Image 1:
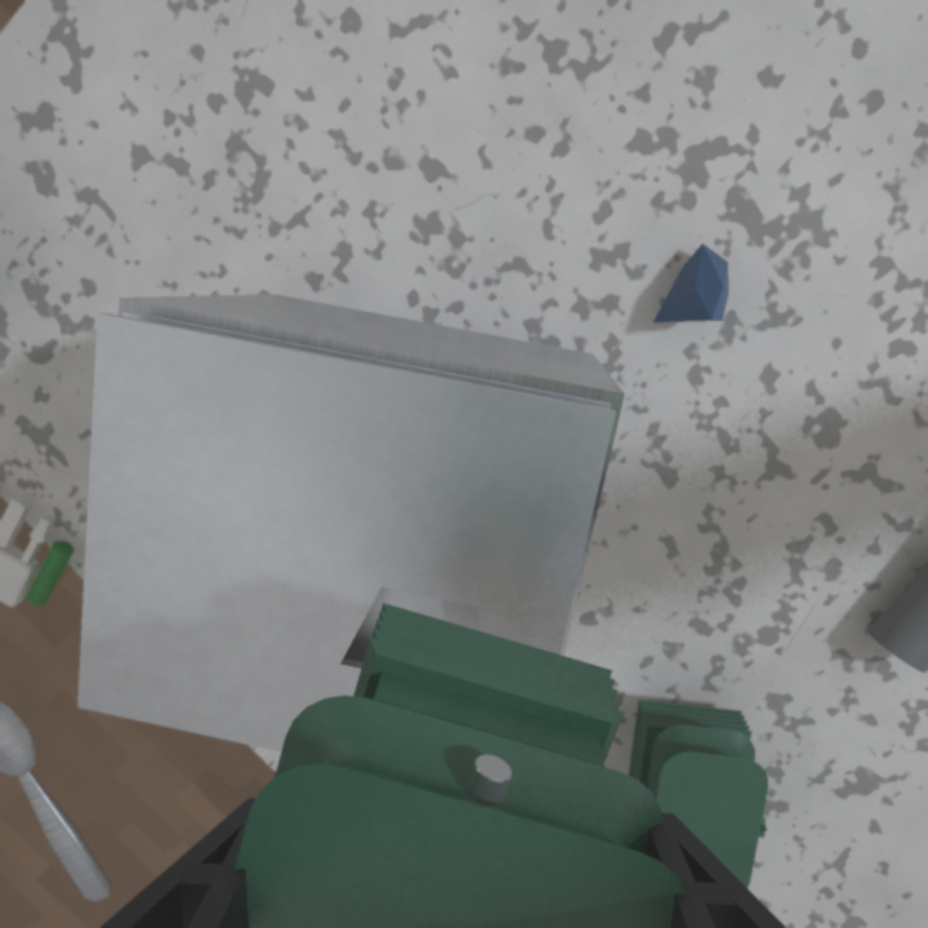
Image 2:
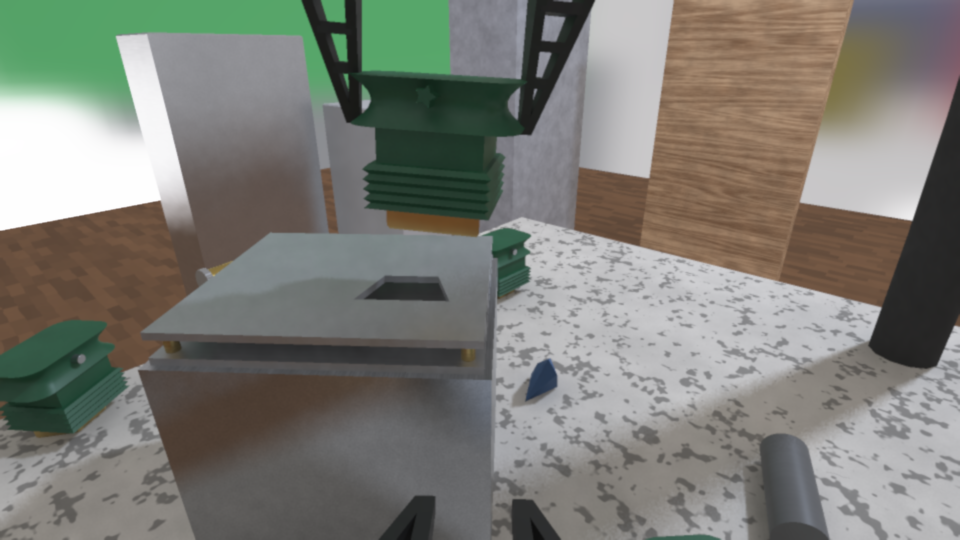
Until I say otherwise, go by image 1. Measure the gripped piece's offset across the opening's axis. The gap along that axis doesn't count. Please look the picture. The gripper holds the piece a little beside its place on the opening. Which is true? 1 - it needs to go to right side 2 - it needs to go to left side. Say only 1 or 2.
2
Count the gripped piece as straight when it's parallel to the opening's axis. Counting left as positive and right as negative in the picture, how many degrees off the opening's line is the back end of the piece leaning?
-3°
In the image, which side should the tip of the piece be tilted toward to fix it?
Right
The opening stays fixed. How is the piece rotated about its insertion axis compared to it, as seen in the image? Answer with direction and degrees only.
clockwise 7 degrees
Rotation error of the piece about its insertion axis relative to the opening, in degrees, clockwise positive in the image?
+7
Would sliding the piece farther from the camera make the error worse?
No
